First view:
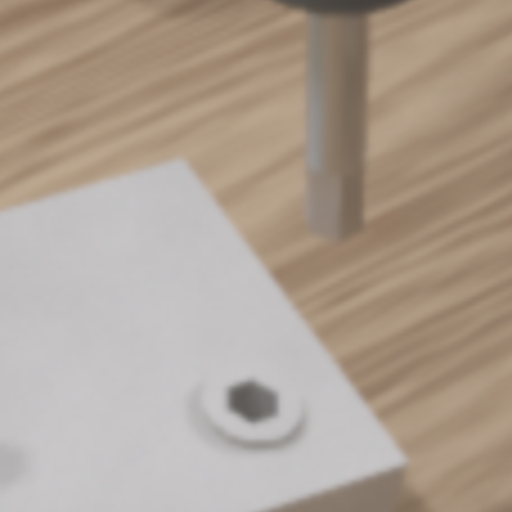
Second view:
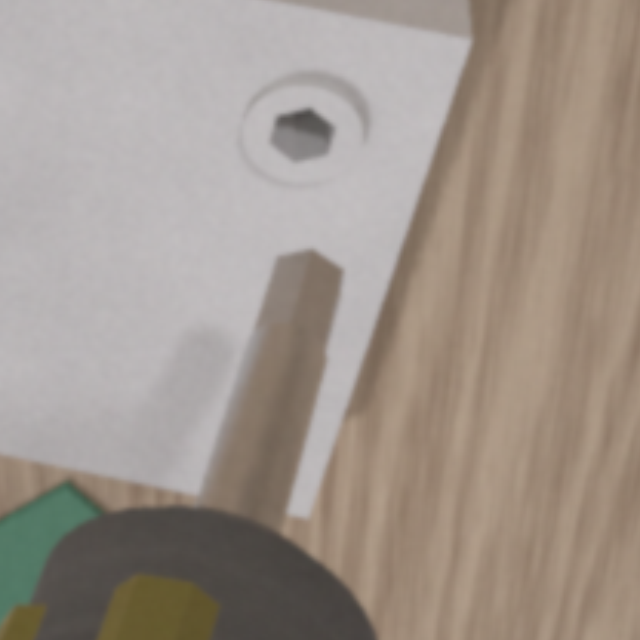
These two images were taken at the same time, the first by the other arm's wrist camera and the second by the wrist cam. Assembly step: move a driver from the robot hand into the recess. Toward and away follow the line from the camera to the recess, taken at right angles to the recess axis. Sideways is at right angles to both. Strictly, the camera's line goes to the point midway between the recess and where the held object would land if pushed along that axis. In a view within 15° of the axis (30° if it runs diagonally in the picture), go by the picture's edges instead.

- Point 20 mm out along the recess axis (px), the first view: [273, 296]
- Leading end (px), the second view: [309, 274]

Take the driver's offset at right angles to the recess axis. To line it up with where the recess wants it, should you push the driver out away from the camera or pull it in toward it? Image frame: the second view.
Push out

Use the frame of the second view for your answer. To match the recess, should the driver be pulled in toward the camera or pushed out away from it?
Pushed out

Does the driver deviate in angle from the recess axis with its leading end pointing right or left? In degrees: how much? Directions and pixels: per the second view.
9 deg right
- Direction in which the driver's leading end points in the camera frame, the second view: [0.31, -0.58, 0.75]
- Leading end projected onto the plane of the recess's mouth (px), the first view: [298, 385]
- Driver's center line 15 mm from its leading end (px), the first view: [336, 121]
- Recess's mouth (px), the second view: [302, 135]
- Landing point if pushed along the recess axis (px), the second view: [316, 82]
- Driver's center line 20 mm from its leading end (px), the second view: [260, 441]

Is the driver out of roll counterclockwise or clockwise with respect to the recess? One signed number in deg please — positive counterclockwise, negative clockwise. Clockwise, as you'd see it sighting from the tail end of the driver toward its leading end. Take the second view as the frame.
8
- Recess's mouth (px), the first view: [252, 401]
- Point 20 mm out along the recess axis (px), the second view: [296, 261]
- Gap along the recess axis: 29 mm
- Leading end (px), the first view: [334, 225]

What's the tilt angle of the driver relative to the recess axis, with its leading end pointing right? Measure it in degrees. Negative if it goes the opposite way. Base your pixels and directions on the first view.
8
